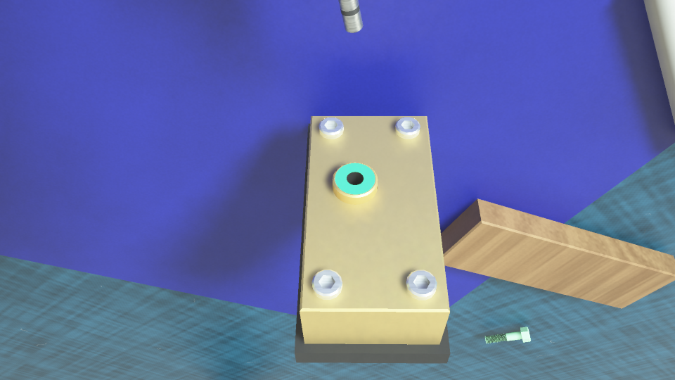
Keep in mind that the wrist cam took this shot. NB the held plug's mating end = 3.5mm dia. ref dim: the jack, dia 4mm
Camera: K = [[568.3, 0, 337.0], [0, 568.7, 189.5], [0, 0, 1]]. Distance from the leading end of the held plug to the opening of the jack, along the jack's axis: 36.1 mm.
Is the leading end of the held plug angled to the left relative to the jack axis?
no

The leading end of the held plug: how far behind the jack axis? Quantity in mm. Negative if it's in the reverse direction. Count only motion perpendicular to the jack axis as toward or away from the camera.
7

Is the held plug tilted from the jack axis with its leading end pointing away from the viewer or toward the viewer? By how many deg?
0 degrees

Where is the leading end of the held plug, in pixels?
(354, 29)

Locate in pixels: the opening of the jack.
(355, 178)

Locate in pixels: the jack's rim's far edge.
(355, 171)

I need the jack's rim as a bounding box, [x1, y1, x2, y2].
[346, 171, 363, 185]

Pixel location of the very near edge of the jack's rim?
(355, 185)

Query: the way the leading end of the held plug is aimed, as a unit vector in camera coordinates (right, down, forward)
[0.20, 0.60, 0.77]

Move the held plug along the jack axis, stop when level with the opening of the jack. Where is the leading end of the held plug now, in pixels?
(353, 154)
